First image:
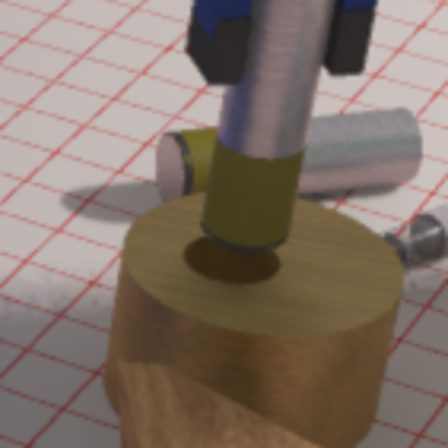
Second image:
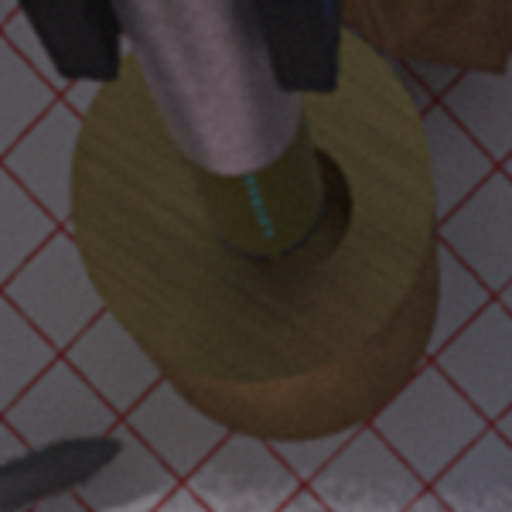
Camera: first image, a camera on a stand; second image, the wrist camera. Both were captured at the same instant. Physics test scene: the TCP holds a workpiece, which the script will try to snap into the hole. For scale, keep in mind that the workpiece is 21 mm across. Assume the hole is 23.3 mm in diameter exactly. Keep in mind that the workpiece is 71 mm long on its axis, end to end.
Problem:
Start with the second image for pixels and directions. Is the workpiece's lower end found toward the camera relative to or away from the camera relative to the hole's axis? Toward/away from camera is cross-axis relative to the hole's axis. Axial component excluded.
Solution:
toward
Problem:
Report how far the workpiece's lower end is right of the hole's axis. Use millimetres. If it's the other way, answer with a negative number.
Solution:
-3.8
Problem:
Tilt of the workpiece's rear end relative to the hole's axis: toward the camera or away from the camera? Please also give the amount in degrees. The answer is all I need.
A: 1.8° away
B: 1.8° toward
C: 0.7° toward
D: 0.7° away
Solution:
A
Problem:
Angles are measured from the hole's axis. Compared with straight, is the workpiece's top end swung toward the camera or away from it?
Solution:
The top end is swung away from the camera.
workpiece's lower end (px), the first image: [244, 229]
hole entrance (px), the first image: [231, 259]
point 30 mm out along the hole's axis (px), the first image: [250, 150]
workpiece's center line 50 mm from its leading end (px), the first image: [278, 46]
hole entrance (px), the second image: [289, 206]
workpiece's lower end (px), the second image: [265, 200]
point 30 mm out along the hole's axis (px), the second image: [255, 106]
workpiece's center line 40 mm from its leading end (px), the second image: [211, 40]
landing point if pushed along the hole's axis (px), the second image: [271, 219]
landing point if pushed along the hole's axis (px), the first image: [240, 253]
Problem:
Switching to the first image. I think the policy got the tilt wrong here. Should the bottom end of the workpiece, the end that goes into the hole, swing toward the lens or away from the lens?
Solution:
toward
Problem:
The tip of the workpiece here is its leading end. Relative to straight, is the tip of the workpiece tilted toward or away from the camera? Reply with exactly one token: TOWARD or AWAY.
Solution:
AWAY
